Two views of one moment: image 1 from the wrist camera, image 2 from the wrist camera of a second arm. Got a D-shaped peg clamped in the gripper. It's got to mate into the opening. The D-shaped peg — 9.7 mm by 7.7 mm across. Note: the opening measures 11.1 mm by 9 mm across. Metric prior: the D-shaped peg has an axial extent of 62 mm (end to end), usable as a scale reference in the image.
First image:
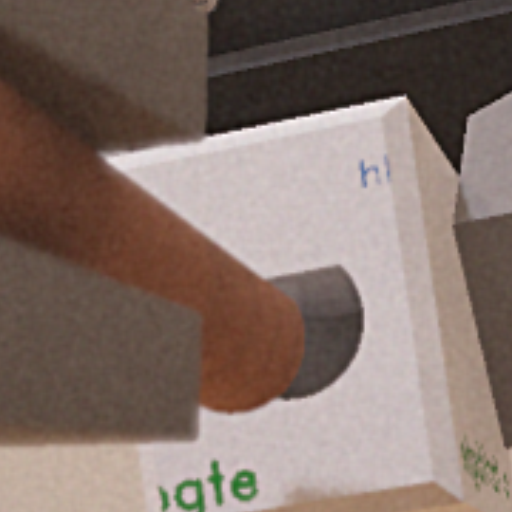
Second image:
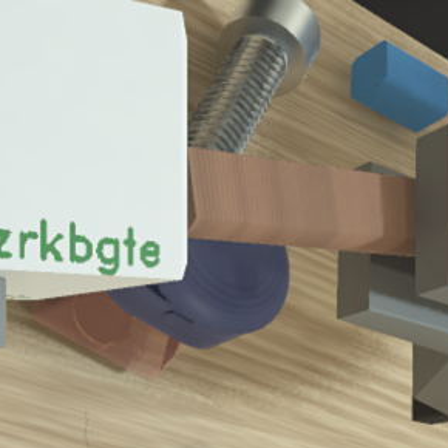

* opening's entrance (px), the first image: (288, 322)
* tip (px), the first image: (233, 341)
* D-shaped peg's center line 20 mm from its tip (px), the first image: (128, 278)
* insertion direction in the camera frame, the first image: [0.19, 0.00, 0.98]
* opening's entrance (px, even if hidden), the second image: (111, 163)
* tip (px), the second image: (177, 191)
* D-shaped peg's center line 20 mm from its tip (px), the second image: (316, 207)
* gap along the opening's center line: 9.9 mm
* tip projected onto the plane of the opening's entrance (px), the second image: (98, 182)
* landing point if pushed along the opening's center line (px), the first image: (274, 365)

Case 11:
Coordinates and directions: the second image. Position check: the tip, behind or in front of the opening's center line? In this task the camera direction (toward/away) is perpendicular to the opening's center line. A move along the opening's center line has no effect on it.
behind

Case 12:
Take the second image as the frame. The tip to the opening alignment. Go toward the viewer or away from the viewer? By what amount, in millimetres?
2.4 mm toward

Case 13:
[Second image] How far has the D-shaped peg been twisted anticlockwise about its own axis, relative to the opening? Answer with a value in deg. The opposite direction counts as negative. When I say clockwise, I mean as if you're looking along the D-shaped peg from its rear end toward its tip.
-12.4
